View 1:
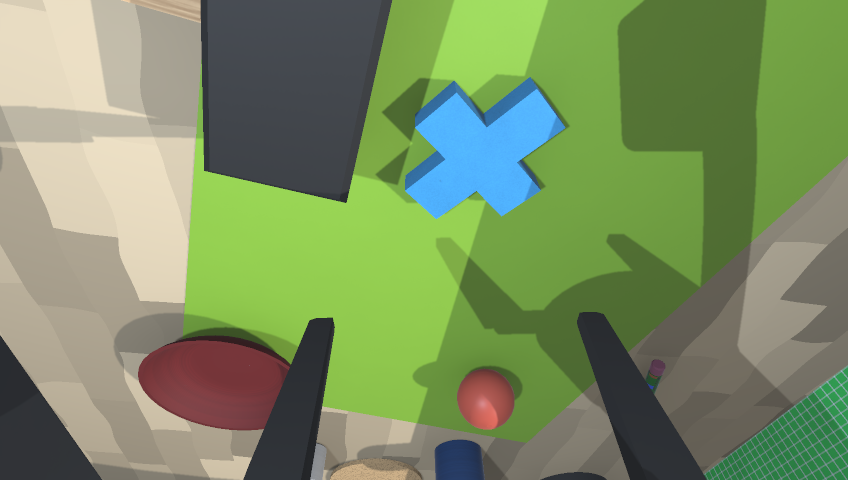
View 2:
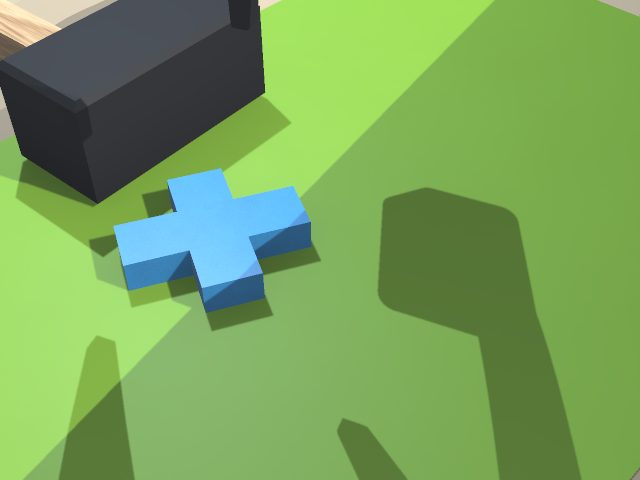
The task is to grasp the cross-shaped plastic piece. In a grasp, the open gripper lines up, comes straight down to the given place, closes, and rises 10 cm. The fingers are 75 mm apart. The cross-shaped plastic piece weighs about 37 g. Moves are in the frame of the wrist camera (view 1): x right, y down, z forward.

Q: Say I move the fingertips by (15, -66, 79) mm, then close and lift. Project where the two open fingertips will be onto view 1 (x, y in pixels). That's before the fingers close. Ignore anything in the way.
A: (398, 155) and (552, 152)

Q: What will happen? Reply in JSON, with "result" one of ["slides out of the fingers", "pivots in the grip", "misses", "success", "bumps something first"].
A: {"result": "success"}

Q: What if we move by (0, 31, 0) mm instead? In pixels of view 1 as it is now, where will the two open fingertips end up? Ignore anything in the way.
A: (333, 425) and (578, 419)
